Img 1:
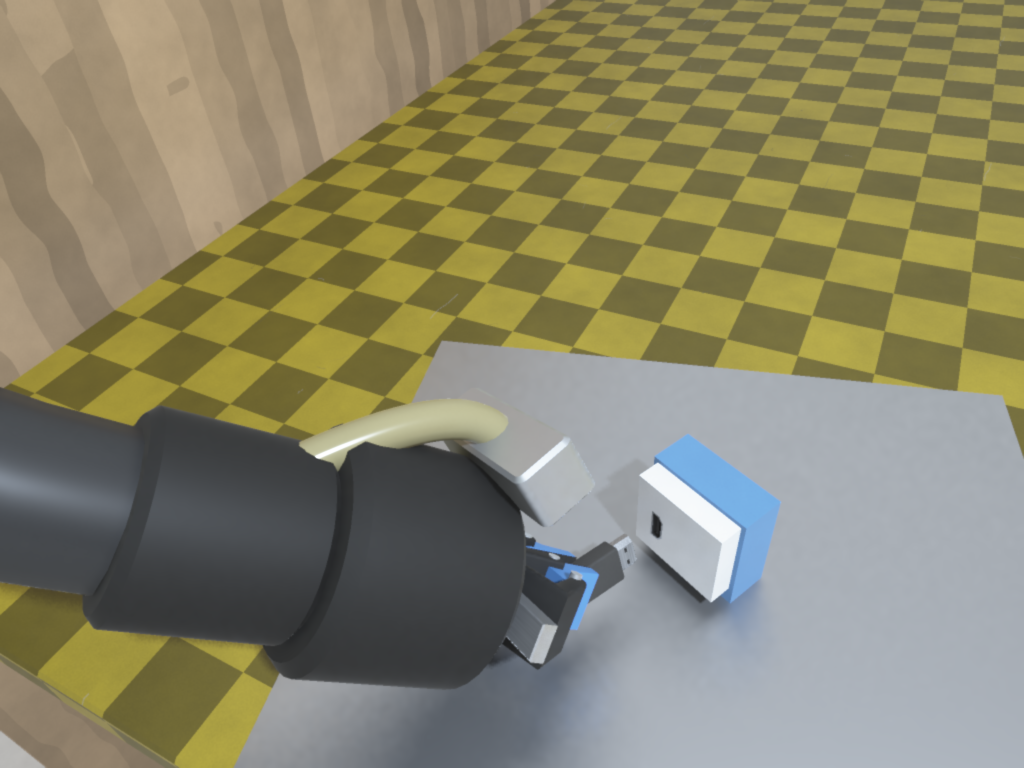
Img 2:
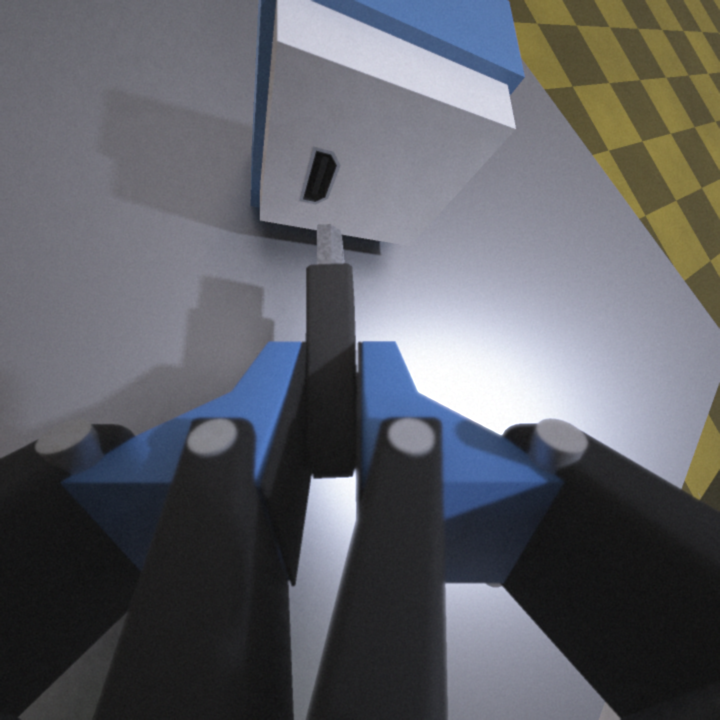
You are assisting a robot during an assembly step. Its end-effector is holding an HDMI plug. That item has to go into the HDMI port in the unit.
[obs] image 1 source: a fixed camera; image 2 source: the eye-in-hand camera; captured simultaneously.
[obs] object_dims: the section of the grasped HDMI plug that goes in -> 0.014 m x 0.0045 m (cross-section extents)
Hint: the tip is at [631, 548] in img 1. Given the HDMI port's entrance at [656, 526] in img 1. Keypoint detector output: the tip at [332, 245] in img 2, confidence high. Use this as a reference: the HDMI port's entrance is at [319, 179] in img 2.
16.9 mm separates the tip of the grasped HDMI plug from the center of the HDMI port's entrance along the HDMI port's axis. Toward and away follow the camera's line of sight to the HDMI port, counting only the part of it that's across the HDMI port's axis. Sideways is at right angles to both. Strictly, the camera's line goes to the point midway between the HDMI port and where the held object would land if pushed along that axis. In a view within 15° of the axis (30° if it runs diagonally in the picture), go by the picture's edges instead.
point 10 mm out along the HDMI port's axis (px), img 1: [639, 539]
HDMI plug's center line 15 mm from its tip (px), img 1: [604, 566]
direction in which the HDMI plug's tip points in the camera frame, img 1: [0.82, -0.41, 0.40]
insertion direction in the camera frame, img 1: [0.80, -0.44, 0.40]
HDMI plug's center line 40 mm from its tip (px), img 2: [335, 438]
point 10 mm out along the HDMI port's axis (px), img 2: [321, 218]
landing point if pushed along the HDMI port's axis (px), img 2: [329, 177]
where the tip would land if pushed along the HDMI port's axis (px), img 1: [659, 527]
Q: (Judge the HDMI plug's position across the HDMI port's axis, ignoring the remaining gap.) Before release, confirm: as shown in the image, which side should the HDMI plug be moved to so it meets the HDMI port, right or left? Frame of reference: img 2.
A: Left
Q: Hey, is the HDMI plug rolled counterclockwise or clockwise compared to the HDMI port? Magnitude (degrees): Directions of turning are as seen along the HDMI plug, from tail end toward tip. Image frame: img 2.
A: counterclockwise, 21°
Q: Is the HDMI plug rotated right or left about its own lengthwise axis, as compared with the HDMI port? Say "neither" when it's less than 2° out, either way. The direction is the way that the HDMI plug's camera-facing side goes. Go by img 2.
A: left
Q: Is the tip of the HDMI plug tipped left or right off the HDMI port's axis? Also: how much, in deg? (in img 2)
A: right, 1°
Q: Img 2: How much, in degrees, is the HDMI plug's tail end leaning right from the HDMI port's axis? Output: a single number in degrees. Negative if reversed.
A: -1
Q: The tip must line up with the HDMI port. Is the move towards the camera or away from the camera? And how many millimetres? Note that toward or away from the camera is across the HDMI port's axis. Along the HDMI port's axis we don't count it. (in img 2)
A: away, 1 mm
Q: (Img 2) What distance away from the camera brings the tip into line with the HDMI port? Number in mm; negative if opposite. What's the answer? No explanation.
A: 1
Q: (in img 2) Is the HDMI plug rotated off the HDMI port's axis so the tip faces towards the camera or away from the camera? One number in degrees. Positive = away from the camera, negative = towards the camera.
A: 2
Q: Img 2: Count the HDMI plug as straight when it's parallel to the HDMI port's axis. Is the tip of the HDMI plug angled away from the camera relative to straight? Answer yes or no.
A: yes
